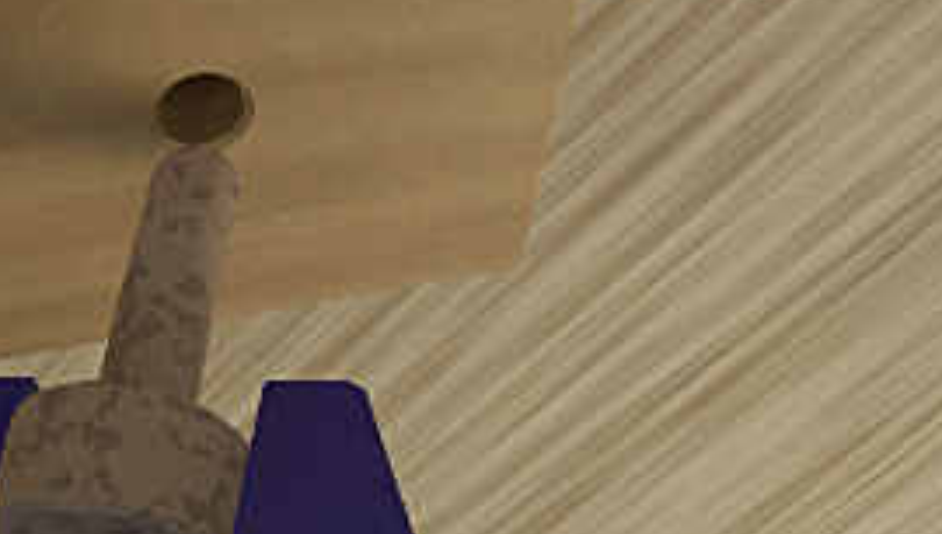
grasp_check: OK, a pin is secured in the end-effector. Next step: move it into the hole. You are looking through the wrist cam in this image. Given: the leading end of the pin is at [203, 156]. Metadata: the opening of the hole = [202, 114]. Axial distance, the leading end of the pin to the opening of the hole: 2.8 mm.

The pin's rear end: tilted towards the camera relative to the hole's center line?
no
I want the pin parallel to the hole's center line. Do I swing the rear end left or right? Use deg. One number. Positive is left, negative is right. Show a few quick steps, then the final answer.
Tip at [203, 156]
20 mm back along its center line: [148, 389]
If it were straight, that would be at [259, 369]
The difference has a component of 113.6 px left
At about 15.73 px/mm, that's 113.6 / 15.73 = 7.2 mm
Its rear end leans asin(7.2 / 20) = 21° that way, so its tip points right
So: -21
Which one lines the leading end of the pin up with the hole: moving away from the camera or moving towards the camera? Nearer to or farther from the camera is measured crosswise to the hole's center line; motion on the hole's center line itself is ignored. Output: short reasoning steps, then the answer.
Tip at [203, 156], hole at [202, 114]
Gap along the axis ≈ 2.8 mm
Pushed straight in, it lands at [197, 132]
Its miss has a component of 16.1 px away from the camera
Scale that way ≈ 10.15 px/mm
Offset = 16.1 / 10.15 = 1.6 mm
So: towards
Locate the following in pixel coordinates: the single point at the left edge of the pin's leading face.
[184, 156]
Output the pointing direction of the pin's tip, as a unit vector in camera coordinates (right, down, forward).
[0.00, -0.81, 0.59]
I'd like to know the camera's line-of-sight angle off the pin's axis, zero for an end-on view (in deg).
49 degrees
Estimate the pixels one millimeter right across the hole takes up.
13.6
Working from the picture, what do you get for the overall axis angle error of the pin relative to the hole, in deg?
21 degrees
